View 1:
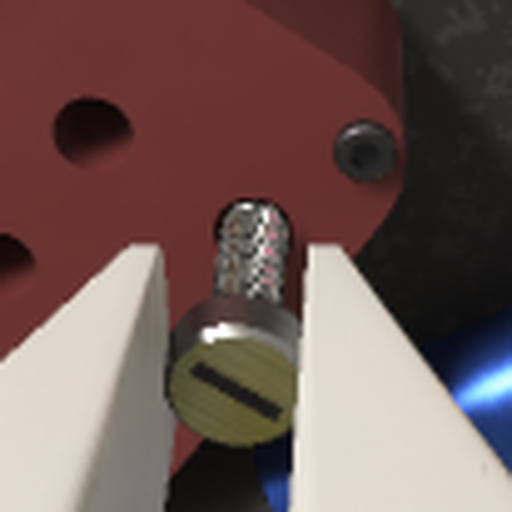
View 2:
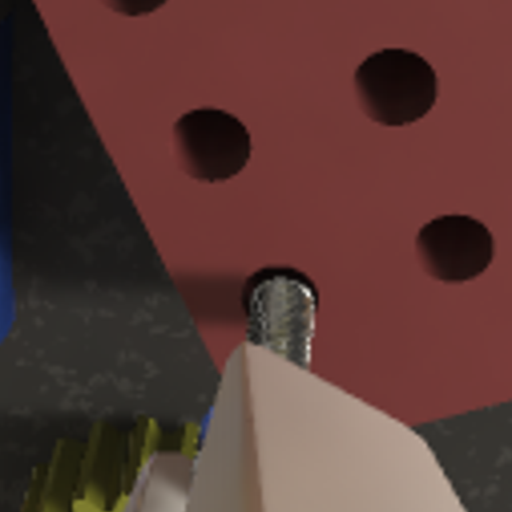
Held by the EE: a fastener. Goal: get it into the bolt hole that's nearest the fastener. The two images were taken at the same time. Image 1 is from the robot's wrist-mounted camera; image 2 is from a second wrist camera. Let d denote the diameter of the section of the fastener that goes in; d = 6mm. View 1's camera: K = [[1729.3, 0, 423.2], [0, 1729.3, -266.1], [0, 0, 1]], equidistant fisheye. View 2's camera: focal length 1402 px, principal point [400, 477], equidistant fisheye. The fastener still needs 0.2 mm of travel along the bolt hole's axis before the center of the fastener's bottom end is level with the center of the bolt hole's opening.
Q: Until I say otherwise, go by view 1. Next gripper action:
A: It's lined up and straight, so slide it straight in.
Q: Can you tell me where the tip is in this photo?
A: [255, 229]
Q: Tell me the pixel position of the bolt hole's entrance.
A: [253, 233]
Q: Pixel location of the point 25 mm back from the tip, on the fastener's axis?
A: [237, 388]
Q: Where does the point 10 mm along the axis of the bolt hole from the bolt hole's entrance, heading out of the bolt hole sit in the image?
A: [246, 291]
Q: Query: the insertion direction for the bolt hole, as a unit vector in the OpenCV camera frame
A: [-0.03, -0.23, 0.97]
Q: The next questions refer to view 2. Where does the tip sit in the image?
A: [282, 303]
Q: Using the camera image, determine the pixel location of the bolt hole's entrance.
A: [279, 298]
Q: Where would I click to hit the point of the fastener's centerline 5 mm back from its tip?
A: [279, 334]
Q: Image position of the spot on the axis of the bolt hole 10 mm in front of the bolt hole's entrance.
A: [271, 363]
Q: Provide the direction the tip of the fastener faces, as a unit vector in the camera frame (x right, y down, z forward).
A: [0.00, -0.66, 0.75]
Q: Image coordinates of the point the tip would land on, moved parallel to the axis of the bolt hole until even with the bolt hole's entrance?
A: [282, 302]
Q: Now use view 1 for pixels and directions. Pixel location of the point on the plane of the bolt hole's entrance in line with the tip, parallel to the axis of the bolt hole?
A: [255, 228]
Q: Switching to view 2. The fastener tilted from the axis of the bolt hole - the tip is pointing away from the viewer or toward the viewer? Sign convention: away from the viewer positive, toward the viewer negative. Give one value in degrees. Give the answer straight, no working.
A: 0
